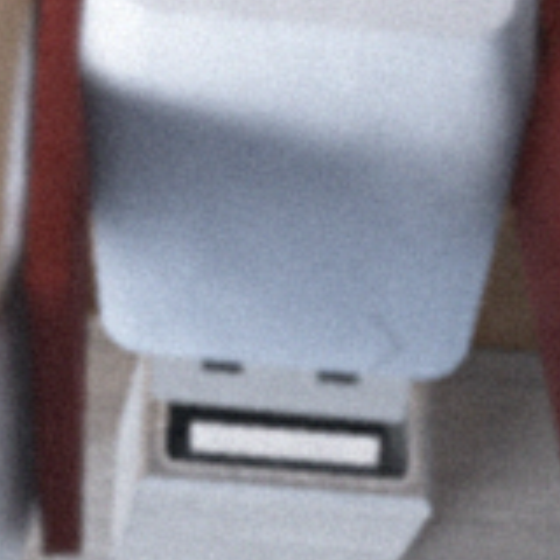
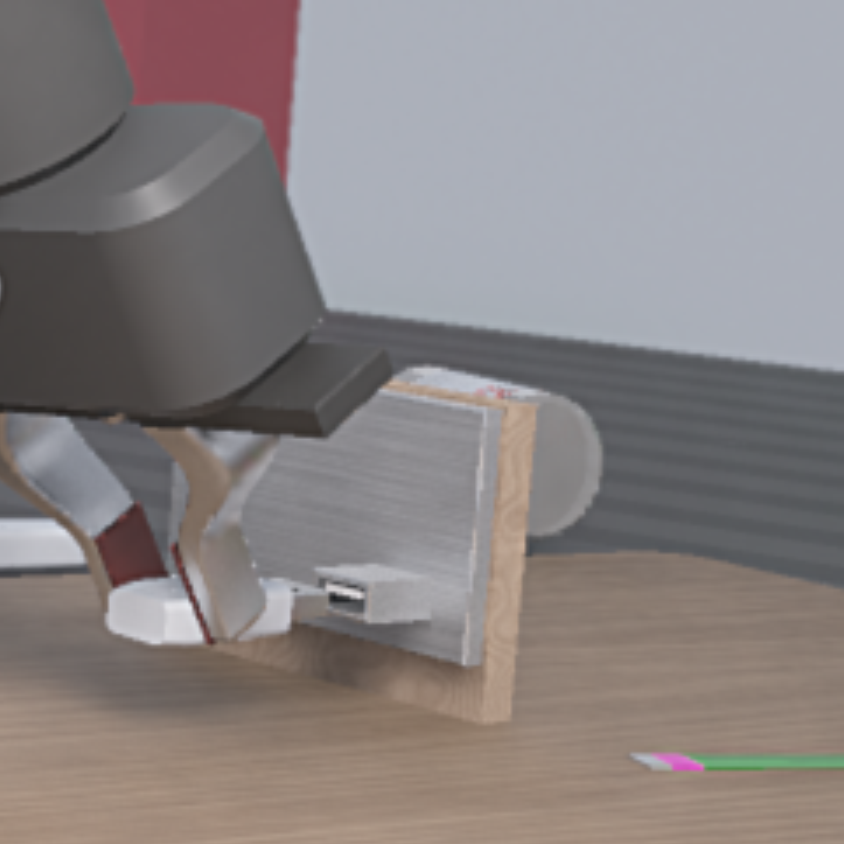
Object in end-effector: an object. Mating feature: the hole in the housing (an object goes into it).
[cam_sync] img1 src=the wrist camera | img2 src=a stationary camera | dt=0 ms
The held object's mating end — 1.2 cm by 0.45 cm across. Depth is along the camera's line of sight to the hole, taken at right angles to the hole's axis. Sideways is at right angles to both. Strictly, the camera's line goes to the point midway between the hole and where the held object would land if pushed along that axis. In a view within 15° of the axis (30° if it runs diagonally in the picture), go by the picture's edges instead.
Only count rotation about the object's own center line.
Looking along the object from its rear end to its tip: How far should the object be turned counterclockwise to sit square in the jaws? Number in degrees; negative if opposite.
7
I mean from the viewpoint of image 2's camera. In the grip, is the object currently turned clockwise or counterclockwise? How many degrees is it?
clockwise, 7°
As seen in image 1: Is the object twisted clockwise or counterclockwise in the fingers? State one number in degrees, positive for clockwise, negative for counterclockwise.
7
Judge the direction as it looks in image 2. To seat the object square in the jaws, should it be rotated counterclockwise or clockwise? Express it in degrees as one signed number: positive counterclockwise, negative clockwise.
7
